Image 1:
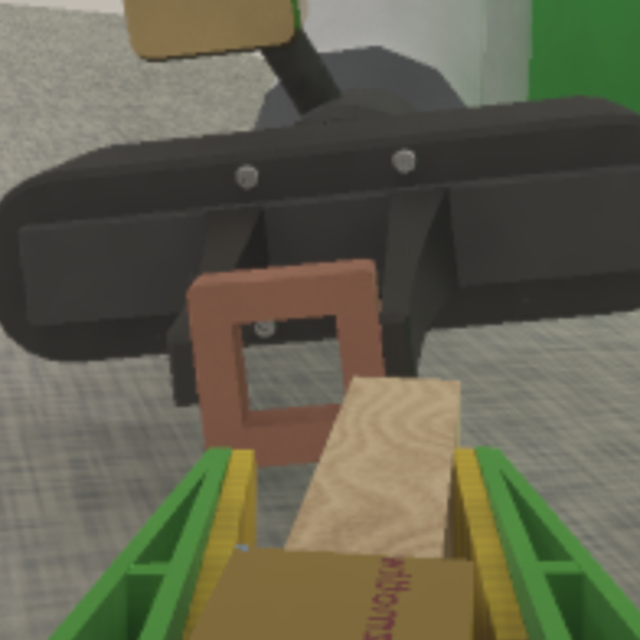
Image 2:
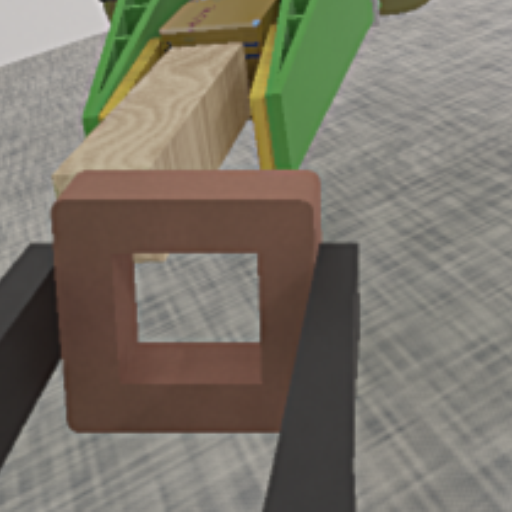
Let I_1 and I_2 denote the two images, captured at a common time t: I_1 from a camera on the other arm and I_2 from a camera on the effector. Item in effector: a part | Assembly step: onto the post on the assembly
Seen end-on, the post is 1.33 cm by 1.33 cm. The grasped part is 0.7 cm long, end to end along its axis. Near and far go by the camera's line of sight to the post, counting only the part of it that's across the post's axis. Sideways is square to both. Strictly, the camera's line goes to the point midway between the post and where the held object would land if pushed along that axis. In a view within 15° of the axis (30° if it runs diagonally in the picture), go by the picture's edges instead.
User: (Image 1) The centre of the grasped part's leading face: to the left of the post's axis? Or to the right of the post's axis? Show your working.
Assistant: Leading end at (289, 371), post at (408, 425)
Gap along the axis ≈ 15.2 mm
Pushed straight on, it lands at (266, 410)
Its miss has a component of 137.7 px to the left
Scale that way ≈ 7.94 px/mm
Offset = 137.7 / 7.94 = 17.3 mm
=> left
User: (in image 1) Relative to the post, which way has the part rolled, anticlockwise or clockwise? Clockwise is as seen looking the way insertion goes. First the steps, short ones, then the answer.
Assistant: Across its leading end, its midline runs from (196, 380) to (383, 363)
Matched to the post, that would run from (195, 370) to (383, 373)
So it's rolled about 6° clockwise
=> clockwise
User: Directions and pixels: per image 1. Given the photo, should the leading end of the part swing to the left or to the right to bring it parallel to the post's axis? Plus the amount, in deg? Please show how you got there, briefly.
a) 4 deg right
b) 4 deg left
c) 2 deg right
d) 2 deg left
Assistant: Leading end at (289, 371)
10 mm back along its center line: (297, 349)
If it were straight, that would be at (301, 350)
The difference has a component of 4.5 px to the left
At about 6.63 px/mm, that's 4.5 / 6.63 = 0.7 mm
Its rear end leans asin(0.7 / 10) = 4° that way, so its leading end points to the right
=> b
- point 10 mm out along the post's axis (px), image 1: (414, 398)
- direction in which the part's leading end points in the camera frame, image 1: [-0.07, 0.05, -1.00]
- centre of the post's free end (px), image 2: (102, 226)
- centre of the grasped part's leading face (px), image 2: (202, 281)
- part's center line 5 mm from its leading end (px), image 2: (191, 309)
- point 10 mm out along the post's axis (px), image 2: (68, 272)
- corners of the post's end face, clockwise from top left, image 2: (61, 196), (130, 191), (142, 257), (74, 261)
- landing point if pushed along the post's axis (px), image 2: (238, 210)
